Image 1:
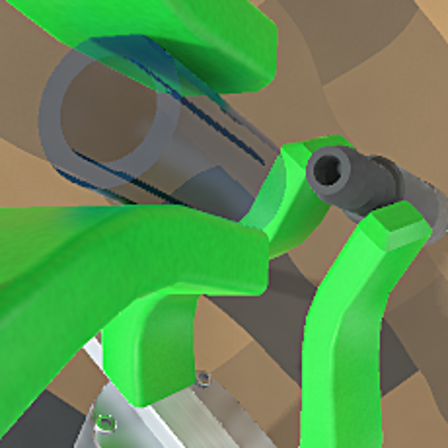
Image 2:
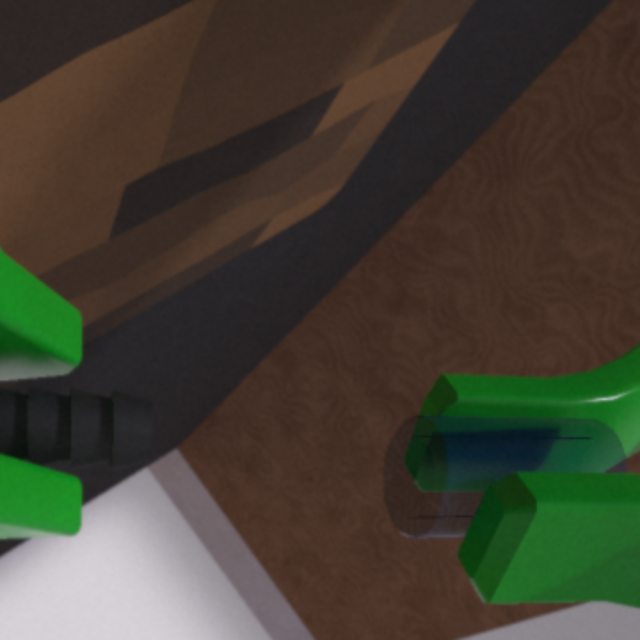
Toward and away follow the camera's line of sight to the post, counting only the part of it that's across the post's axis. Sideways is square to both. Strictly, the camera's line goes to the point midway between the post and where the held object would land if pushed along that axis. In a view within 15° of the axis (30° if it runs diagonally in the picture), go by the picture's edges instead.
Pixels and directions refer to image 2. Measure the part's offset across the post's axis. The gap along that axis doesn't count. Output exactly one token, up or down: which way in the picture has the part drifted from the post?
down
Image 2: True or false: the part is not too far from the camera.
True
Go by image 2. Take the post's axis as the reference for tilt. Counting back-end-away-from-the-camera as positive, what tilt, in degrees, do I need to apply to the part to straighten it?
-7 degrees
